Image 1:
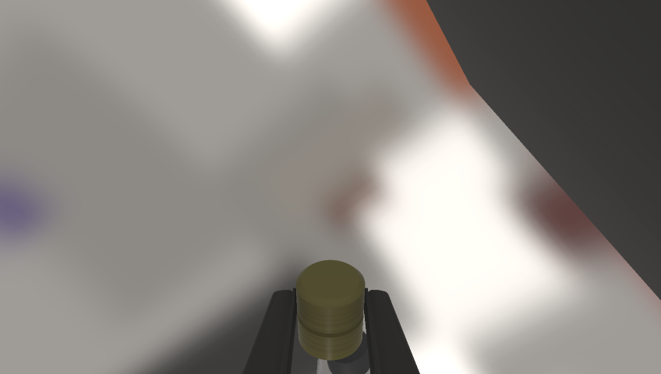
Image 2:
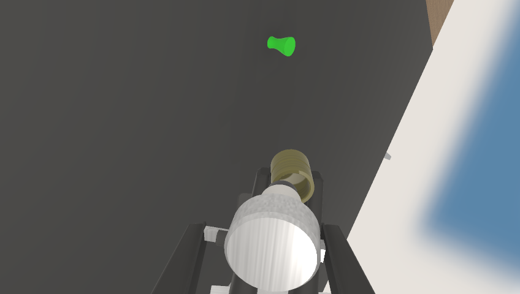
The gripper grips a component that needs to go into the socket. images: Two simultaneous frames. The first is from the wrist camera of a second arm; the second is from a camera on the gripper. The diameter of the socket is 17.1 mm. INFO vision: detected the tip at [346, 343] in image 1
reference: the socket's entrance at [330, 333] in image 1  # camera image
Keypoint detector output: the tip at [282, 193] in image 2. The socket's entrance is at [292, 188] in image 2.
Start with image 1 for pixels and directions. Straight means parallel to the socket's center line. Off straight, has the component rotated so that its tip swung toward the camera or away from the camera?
Toward the camera
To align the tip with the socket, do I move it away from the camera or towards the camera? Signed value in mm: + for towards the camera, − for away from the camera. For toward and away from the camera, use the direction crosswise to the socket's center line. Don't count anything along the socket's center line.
-1
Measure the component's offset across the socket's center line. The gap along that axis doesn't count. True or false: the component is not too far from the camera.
True
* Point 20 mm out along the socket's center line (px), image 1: [330, 373]
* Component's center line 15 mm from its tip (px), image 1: [351, 369]
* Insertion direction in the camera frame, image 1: [0.00, -0.88, -0.47]
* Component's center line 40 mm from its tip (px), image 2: [273, 245]
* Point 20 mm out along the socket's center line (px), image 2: [296, 213]
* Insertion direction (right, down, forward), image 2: [0.01, -0.45, 0.89]
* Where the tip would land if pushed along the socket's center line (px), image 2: [281, 189]
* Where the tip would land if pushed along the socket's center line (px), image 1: [346, 336]
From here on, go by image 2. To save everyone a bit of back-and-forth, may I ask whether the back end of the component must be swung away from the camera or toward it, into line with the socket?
Away
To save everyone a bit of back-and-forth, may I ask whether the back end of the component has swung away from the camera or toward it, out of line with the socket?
Toward
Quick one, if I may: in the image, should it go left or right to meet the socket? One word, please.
right
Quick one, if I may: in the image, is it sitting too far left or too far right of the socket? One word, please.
left
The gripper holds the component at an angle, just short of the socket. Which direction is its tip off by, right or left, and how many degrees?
Right, 7 degrees
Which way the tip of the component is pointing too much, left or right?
It points too much to the right.
